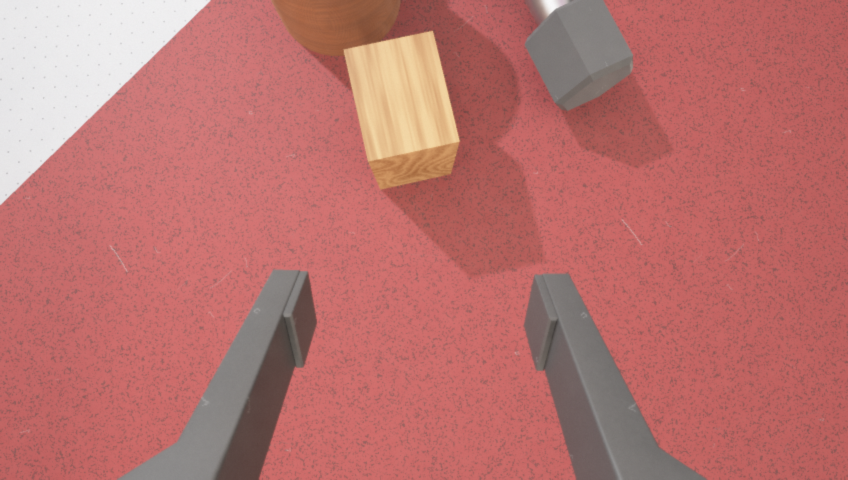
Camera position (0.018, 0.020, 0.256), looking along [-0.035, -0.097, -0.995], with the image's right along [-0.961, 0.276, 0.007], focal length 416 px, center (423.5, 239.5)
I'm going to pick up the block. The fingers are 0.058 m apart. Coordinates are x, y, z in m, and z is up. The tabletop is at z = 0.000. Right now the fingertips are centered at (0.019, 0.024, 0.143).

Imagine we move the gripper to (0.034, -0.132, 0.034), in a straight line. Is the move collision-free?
No.
